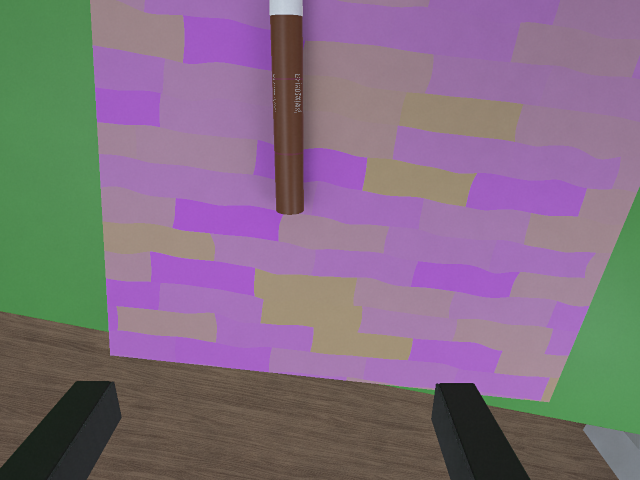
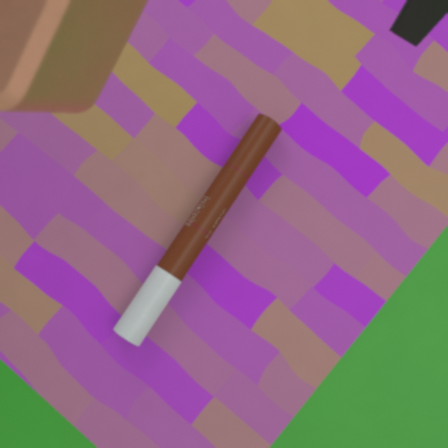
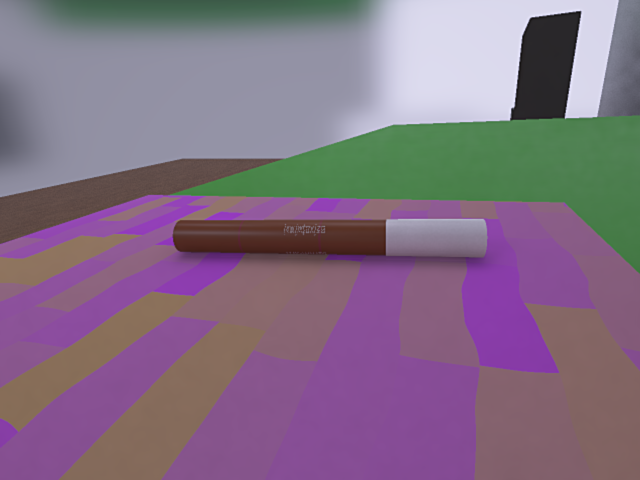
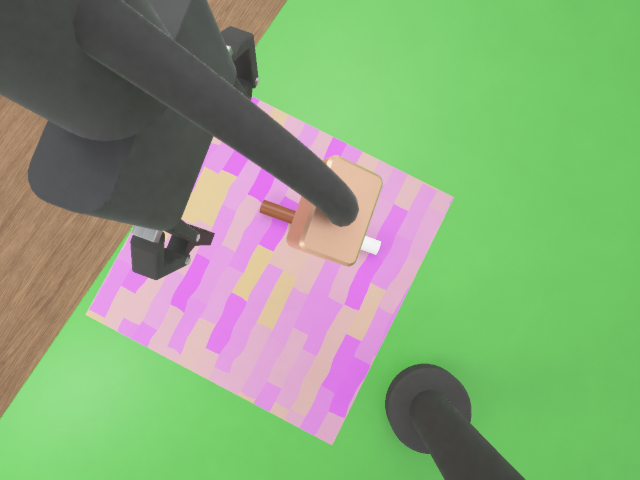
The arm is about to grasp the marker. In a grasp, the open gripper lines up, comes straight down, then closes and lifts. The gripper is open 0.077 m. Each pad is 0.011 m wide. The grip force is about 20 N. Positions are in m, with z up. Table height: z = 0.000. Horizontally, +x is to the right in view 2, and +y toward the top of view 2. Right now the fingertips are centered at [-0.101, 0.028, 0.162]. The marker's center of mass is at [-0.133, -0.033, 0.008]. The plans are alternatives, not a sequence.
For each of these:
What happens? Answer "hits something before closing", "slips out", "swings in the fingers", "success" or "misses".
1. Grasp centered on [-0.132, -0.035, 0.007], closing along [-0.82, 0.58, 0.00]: success
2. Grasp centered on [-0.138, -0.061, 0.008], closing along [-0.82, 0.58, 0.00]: success
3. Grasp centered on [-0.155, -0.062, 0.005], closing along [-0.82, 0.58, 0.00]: success
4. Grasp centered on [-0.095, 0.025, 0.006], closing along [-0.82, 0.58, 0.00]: success
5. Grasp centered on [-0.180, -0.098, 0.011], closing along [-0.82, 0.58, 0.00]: misses
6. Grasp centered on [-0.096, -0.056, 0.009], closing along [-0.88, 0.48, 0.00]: hits something before closing
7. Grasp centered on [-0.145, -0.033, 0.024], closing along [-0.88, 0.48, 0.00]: misses
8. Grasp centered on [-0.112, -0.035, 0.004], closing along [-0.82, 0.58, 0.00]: success
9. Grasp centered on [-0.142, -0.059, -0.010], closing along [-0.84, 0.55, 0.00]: hits something before closing
